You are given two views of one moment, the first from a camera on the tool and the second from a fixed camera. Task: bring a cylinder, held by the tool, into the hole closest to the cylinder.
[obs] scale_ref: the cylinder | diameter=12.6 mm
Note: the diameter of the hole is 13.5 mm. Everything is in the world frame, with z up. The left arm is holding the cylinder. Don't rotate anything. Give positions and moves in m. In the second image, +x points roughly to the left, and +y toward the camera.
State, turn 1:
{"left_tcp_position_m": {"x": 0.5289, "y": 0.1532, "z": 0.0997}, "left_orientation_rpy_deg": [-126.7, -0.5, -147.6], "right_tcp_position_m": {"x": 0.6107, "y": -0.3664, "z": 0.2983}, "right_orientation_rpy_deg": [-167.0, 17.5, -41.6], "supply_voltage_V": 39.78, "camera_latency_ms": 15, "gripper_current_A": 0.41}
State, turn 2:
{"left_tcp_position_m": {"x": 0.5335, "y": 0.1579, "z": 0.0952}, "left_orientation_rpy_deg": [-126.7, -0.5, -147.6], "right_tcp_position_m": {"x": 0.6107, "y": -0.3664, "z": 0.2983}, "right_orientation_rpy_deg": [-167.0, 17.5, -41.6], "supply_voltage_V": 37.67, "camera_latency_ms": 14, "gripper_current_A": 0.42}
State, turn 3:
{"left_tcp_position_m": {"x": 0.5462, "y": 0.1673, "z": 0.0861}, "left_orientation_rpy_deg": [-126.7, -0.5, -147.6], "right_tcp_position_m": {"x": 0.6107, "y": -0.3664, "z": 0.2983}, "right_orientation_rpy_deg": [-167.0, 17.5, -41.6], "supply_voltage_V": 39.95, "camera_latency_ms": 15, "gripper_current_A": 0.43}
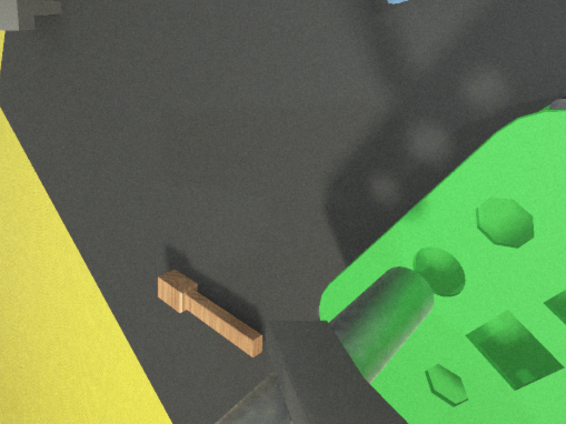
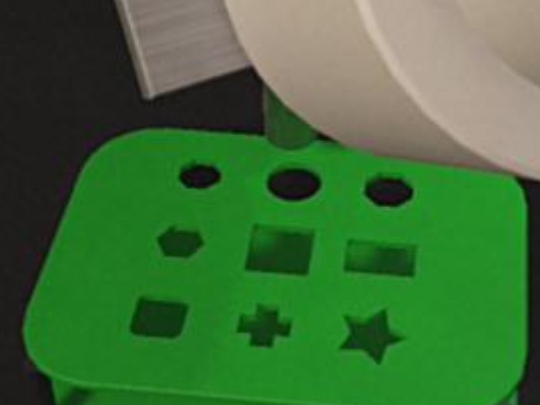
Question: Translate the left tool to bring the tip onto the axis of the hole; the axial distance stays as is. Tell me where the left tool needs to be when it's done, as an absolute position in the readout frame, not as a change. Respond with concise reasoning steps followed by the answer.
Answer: Now at {"x": 0.5462, "y": 0.1673, "z": 0.0861}
Move by {"x": -0.0005, "y": 0.0008, "z": 0.0000}
x: 0.5462 - 0.0005 = 0.5457
y: 0.1673 + 0.0008 = 0.1681
z: 0.0861 + 0.0000 = 0.0861
Answer: {"x": 0.5457, "y": 0.1681, "z": 0.0861}
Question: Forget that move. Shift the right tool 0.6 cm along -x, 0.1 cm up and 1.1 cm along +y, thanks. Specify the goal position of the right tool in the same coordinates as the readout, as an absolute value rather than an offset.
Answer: {"x": 0.6047, "y": -0.3554, "z": 0.2993}
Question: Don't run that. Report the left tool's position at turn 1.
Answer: {"x": 0.5289, "y": 0.1532, "z": 0.0997}
